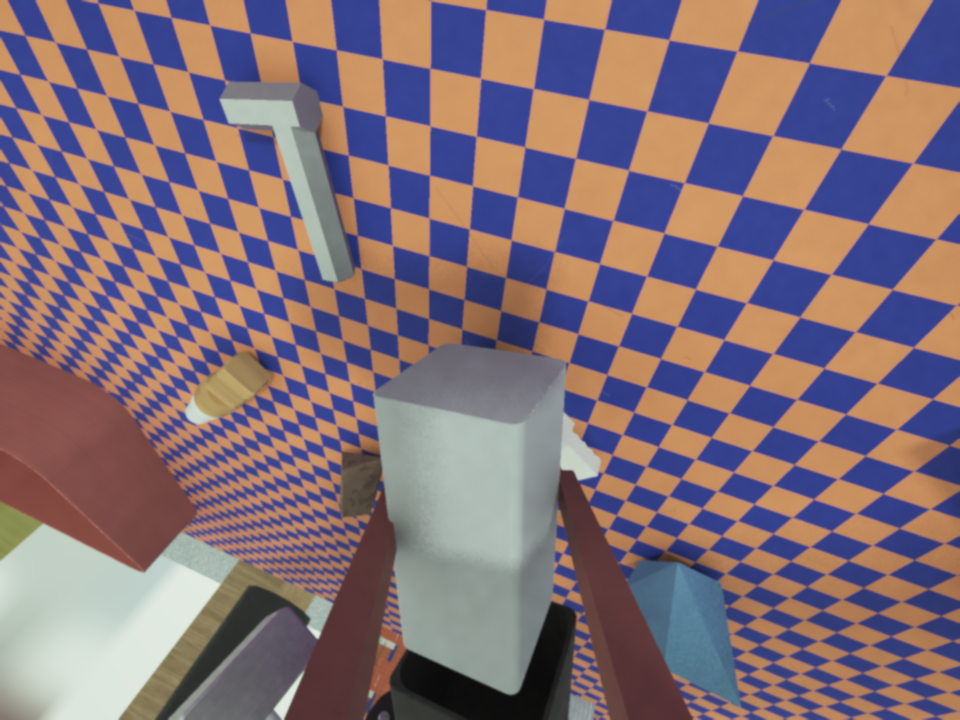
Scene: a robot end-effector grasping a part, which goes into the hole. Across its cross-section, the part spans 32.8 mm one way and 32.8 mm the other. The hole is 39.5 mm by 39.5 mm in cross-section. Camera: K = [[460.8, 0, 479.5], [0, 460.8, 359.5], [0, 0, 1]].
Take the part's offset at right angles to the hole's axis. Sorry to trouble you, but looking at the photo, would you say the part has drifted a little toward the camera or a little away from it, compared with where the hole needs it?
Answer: away
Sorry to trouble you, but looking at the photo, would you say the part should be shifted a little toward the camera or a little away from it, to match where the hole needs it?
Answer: toward
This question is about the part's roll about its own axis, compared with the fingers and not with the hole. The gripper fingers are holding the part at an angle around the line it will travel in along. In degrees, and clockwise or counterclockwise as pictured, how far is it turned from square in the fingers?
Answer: 25 degrees, clockwise
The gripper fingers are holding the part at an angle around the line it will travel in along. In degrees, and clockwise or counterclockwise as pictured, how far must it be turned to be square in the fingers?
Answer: 25 degrees, counterclockwise
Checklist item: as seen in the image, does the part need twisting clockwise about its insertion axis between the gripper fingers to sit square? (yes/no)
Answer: No
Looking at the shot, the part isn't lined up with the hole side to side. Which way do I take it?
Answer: Right
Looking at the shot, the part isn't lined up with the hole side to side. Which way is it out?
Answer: Left
